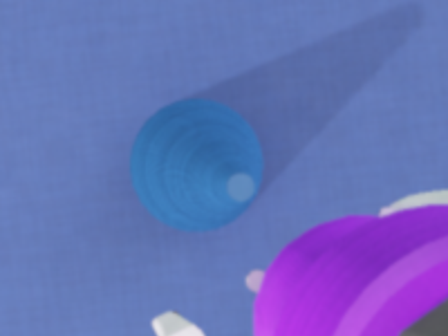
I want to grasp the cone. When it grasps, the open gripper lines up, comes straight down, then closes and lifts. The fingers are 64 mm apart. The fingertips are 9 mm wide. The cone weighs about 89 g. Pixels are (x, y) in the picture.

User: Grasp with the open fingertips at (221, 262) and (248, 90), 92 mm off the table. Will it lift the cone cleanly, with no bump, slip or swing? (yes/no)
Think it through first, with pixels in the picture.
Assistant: Way in: clear.
The fingers overlap it by 5 mm from their tips.
Width at the pads: 12 mm
Once gripped, the pads press on it about 15° from head-on.
Weight: about 89 g
Center of mass: (208, 171), 2 mm horizontally from the middle of where it's gripped
The pads can hold that.
Answer: yes
